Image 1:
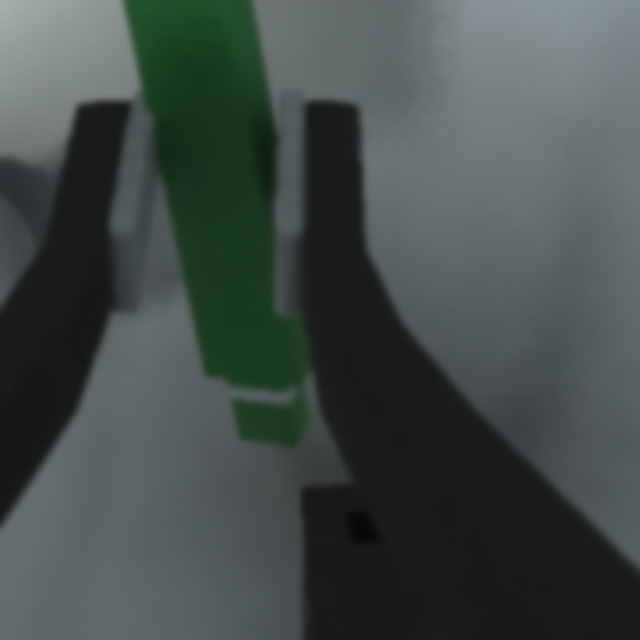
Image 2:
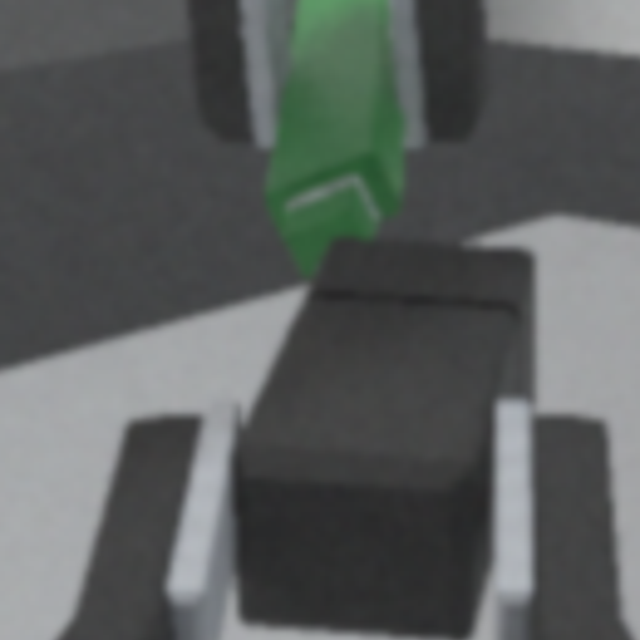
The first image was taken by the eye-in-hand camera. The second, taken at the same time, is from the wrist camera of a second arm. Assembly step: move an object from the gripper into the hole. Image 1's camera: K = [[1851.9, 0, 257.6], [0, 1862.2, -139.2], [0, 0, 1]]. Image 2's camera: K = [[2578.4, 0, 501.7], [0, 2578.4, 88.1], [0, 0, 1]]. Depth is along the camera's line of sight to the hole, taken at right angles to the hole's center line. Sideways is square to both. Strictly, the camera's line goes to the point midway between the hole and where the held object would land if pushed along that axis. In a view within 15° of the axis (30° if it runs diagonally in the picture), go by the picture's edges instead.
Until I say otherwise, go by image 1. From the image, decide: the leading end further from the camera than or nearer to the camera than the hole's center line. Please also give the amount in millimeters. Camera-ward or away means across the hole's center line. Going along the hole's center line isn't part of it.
0.5 mm nearer
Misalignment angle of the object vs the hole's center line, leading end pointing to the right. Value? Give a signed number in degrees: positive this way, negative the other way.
9
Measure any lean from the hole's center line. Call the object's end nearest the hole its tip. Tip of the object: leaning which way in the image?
Right
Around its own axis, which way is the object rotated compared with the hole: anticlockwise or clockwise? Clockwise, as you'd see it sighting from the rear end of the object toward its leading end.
clockwise
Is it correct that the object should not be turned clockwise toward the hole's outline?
Yes
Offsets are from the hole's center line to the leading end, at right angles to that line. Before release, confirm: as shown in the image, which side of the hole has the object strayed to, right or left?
Left
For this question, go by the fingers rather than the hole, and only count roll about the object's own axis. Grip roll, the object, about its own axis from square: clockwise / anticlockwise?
clockwise
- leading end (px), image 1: (275, 430)
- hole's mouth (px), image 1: (381, 526)
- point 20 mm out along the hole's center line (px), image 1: (384, 293)
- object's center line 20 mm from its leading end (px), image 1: (226, 188)
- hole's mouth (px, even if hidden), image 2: (433, 321)
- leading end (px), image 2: (328, 244)
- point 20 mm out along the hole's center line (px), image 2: (486, 174)
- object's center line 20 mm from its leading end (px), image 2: (342, 114)
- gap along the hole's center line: 8.8 mm
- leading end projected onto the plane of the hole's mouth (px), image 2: (296, 312)
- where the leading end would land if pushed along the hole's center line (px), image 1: (276, 529)
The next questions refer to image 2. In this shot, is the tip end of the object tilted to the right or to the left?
It's tilted to the right.
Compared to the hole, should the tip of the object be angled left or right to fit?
Left.
